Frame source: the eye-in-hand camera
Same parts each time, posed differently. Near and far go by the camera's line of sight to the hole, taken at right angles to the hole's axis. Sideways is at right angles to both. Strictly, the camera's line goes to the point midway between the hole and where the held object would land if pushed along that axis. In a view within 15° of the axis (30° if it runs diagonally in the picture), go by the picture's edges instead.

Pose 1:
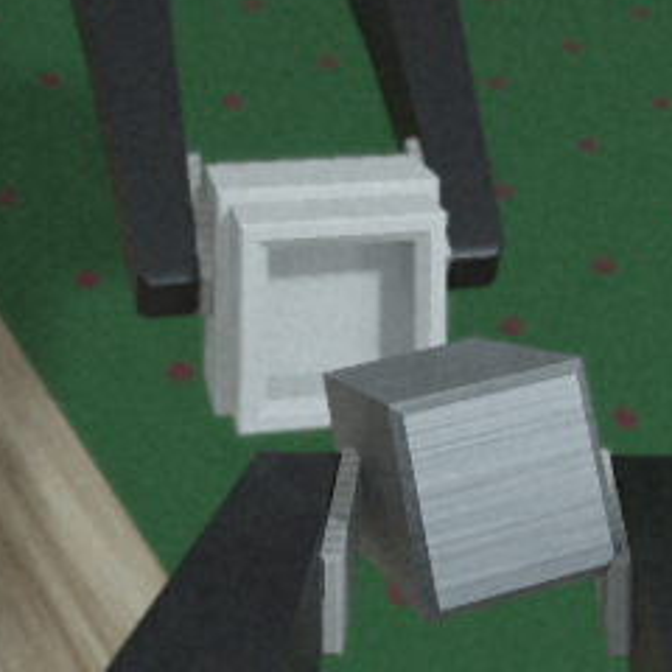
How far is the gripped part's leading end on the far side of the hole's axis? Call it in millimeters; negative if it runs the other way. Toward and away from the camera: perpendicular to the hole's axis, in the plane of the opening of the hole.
3

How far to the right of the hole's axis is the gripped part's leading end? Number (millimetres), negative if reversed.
0

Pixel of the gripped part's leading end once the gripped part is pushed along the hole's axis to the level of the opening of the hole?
[359, 343]

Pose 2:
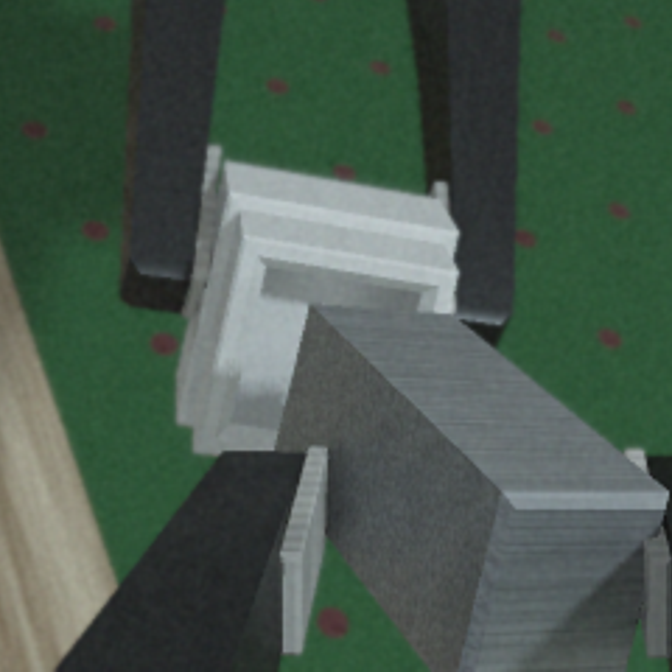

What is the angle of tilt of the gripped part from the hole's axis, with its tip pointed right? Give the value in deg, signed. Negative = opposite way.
-16

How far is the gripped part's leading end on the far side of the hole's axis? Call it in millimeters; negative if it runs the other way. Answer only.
-4

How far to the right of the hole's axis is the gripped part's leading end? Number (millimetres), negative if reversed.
2

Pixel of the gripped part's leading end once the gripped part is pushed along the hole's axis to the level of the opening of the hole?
[340, 318]

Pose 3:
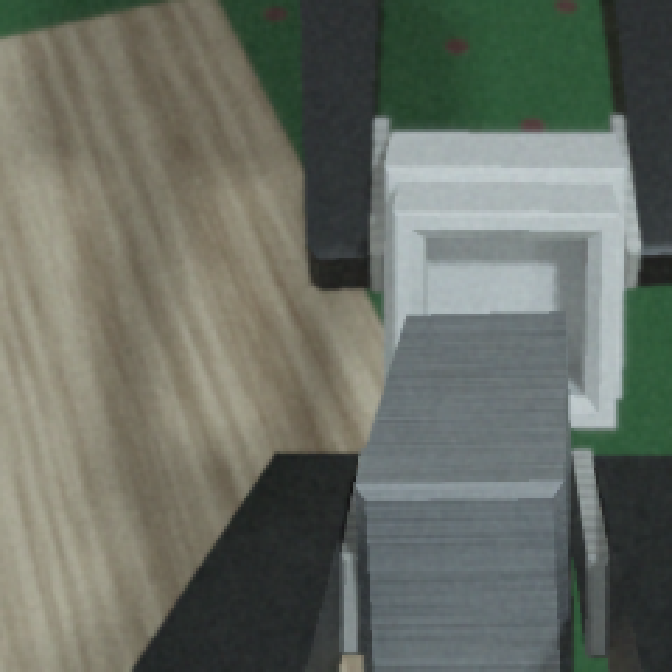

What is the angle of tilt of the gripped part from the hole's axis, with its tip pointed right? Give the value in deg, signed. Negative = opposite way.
3

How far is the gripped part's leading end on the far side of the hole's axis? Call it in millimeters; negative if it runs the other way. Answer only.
1

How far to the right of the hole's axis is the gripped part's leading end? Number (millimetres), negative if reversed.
-2

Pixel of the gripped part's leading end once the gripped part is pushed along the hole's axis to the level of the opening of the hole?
[489, 331]

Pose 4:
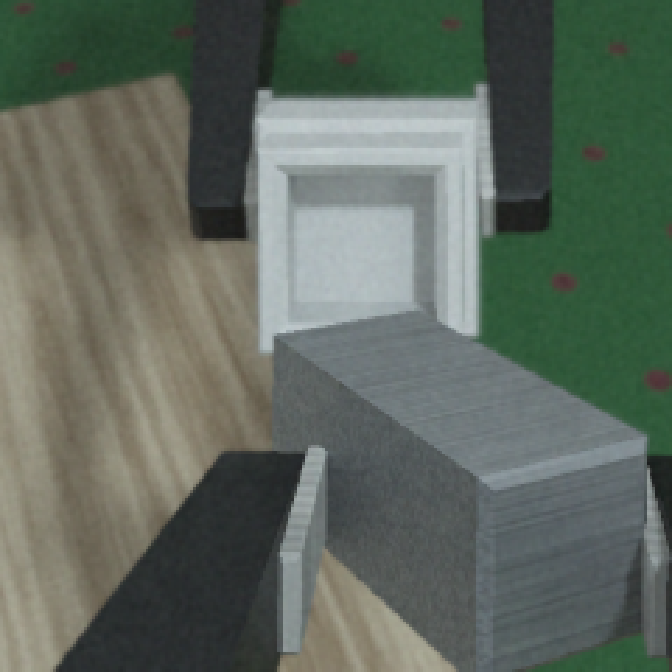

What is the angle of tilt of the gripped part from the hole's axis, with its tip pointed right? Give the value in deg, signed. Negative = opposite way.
-30

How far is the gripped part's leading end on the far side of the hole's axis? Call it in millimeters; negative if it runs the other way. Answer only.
5

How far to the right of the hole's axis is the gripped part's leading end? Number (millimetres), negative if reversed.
2

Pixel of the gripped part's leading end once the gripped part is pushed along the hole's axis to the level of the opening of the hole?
[366, 301]

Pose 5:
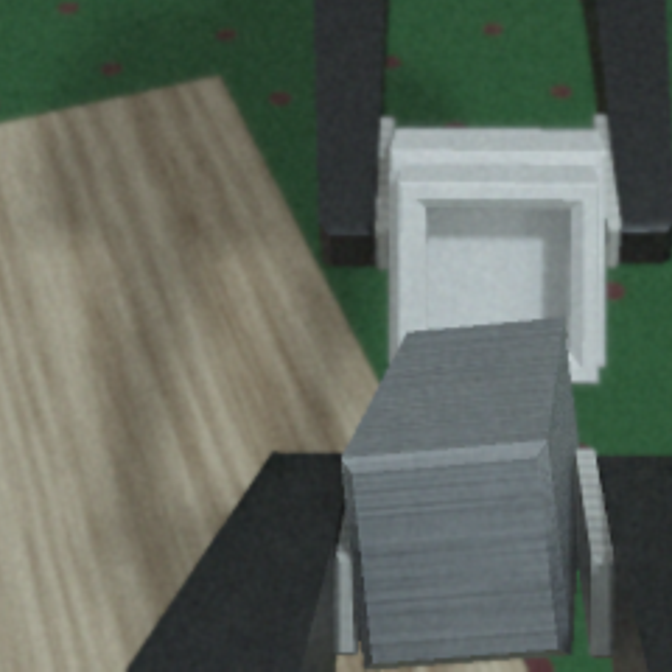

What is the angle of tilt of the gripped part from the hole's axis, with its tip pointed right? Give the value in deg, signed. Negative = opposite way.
5

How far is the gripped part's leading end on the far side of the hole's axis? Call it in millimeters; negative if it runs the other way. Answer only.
2

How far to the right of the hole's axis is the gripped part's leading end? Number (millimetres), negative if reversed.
-1

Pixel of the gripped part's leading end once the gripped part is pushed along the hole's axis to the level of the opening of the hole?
[492, 300]

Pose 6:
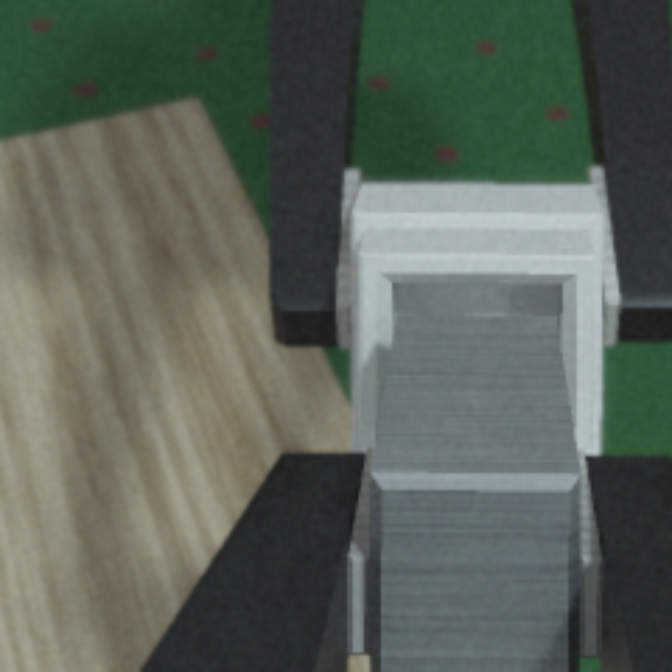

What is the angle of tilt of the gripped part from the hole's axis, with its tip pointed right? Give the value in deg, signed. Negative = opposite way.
0

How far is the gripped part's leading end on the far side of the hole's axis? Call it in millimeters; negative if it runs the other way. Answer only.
0

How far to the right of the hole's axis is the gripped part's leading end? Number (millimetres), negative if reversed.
0

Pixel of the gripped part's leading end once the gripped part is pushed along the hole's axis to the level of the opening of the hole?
[476, 372]

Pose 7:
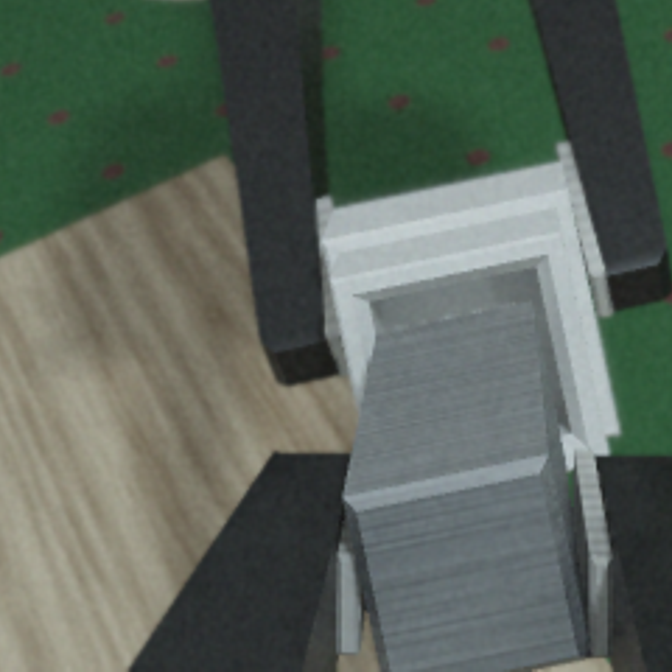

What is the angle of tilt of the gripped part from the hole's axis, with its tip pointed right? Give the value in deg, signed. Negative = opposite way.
0

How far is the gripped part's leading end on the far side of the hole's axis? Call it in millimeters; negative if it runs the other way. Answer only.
0

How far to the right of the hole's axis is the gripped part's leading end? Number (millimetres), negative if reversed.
0

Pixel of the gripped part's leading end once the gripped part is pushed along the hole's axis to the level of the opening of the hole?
[471, 375]

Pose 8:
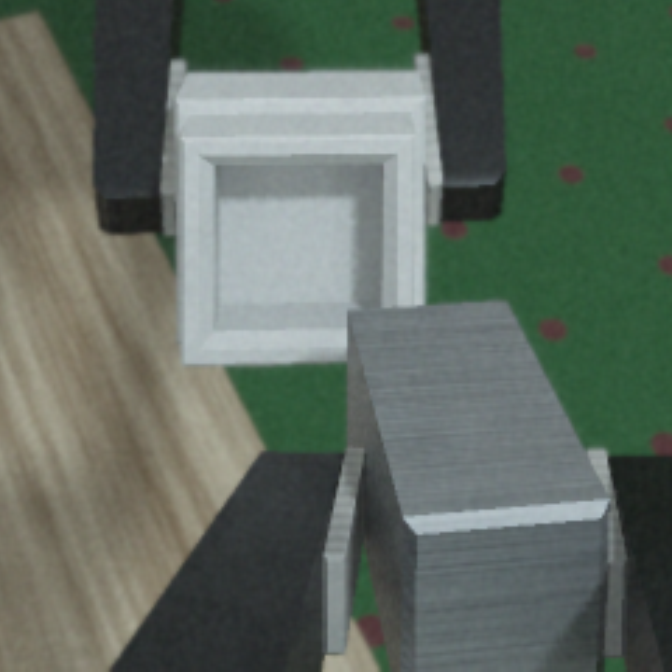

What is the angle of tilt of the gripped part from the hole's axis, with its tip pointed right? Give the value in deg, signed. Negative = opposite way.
-6

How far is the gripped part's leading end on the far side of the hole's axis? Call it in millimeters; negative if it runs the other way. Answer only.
10

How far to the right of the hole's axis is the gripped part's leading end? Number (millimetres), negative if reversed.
11

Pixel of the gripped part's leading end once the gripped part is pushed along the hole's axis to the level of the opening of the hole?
[419, 338]
